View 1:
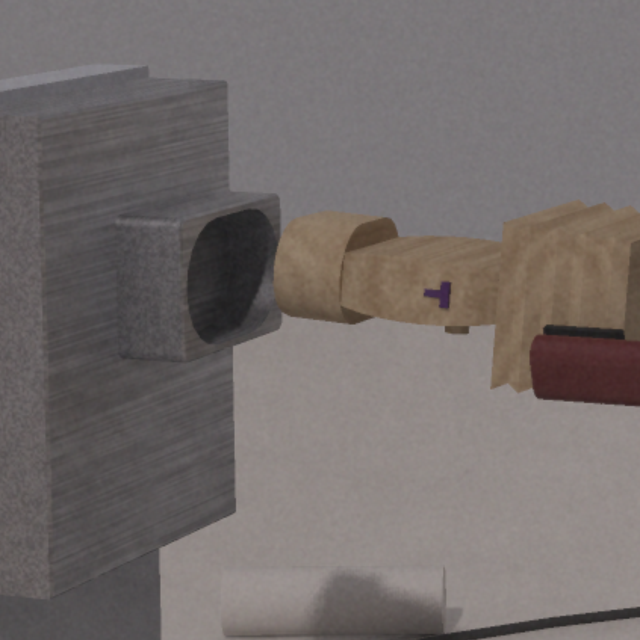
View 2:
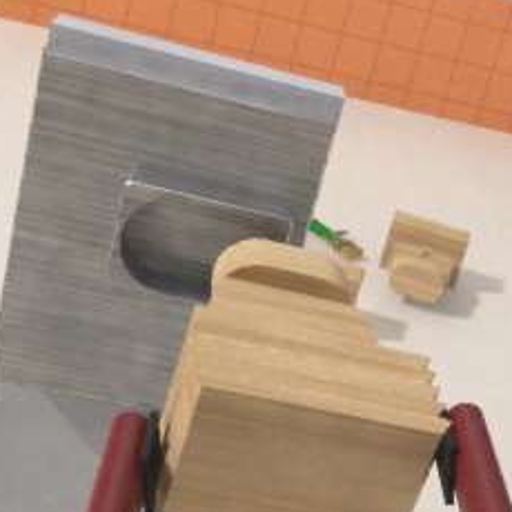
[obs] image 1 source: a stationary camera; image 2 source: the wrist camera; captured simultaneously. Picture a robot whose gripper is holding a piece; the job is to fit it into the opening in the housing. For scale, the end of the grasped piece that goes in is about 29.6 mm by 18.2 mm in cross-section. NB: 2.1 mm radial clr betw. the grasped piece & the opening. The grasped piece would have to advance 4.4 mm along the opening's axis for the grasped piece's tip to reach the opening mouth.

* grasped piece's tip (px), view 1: (304, 262)
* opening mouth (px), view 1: (234, 276)
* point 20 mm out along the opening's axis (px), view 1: (336, 282)
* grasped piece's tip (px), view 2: (280, 280)
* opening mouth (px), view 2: (198, 253)
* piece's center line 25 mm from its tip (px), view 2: (287, 341)
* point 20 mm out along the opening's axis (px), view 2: (190, 290)
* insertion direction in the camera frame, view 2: [-0.08, -0.39, 0.92]
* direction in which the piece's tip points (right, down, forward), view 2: [-0.13, -0.47, 0.87]
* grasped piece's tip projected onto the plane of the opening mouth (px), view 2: (280, 272)
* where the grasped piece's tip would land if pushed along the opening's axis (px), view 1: (282, 261)
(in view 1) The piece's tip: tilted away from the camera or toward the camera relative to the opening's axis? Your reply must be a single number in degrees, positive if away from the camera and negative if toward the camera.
-5
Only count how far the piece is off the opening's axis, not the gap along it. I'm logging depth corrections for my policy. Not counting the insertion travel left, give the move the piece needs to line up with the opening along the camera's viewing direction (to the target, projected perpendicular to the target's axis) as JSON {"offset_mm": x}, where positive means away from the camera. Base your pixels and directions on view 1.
{"offset_mm": -18.1}
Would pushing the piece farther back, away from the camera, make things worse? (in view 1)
Yes
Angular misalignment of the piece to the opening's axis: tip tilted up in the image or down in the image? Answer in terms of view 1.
up
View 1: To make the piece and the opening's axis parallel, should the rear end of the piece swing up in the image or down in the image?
up
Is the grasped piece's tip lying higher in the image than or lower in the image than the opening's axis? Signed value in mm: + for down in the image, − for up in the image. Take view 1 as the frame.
-3.2
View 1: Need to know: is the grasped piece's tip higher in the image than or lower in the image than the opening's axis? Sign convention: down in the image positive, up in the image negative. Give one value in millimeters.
-3.2
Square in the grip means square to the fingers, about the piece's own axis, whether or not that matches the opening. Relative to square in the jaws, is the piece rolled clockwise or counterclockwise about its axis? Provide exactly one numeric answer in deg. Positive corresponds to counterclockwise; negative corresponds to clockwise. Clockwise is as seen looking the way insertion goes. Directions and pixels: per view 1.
-18
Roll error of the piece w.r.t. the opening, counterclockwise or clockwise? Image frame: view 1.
clockwise
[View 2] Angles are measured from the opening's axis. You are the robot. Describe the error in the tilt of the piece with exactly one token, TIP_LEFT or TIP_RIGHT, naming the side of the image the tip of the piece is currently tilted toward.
TIP_LEFT
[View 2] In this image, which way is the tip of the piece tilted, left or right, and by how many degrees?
Left, 4 degrees
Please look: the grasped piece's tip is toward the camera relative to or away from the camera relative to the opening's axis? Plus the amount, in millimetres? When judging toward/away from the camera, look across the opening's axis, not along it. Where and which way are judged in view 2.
2.5 mm away
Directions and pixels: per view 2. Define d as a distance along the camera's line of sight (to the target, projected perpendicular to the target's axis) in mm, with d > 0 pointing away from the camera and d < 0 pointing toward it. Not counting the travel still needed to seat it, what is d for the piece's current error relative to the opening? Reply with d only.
2.5
